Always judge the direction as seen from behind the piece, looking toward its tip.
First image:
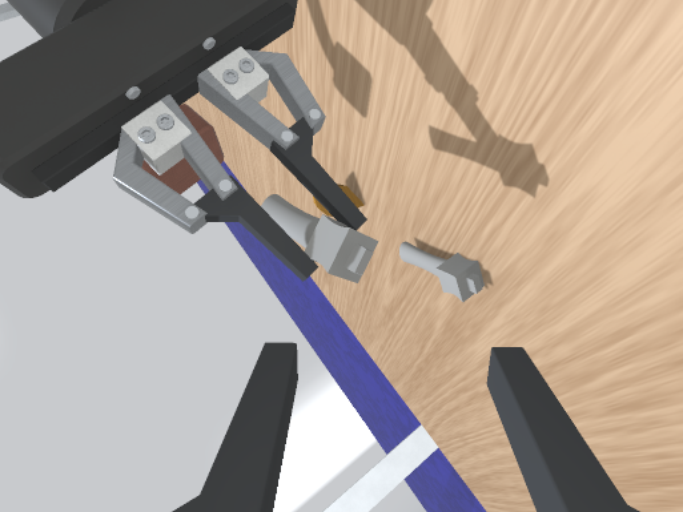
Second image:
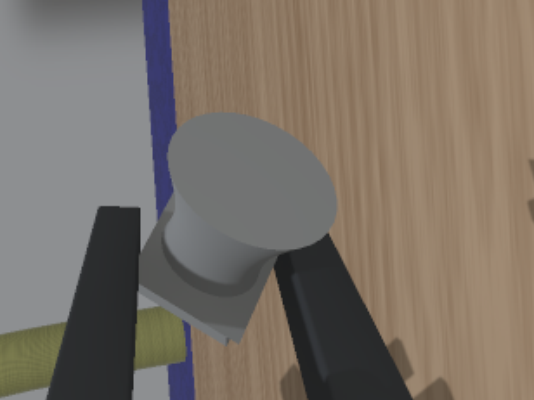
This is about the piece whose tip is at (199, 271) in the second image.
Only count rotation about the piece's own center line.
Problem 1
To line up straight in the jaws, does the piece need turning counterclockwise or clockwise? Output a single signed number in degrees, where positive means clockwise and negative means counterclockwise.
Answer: -28
